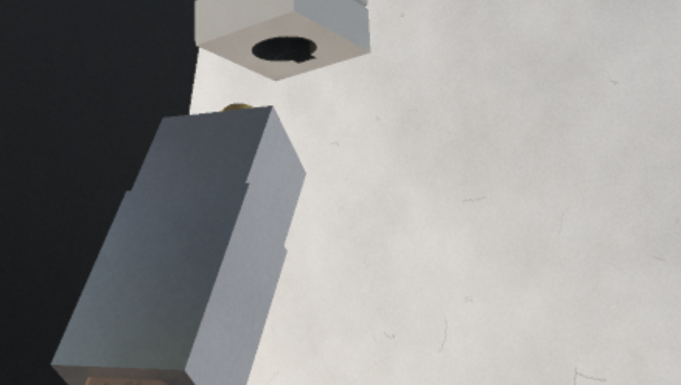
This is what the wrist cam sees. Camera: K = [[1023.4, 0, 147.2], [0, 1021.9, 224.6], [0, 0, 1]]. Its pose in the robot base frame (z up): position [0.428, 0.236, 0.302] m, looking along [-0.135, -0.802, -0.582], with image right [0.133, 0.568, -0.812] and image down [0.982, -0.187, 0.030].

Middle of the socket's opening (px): x=284, y=49
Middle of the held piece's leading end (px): x=243, y=120
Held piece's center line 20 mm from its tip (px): x=210, y=211
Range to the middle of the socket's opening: 15.0 cm
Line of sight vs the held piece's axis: 49 degrees
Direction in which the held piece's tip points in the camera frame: [0.31, -0.77, 0.56]
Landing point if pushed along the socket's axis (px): x=243, y=105
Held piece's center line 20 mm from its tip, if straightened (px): x=247, y=238
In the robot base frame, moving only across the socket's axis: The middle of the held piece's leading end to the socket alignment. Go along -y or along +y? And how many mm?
21.6 mm +y
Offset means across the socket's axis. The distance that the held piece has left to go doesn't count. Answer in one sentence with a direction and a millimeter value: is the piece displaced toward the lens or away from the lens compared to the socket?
It is displaced 23.1 mm away from the lens.
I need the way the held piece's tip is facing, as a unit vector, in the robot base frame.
[-0.79, -0.13, -0.60]
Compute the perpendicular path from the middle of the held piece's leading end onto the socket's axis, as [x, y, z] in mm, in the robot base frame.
[-1.6, 21.6, 10.3]
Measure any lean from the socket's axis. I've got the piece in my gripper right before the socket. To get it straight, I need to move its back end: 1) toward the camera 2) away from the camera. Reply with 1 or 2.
2
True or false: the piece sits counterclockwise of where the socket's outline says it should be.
False.
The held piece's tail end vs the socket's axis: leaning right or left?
Left
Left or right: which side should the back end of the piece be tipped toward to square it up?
Right
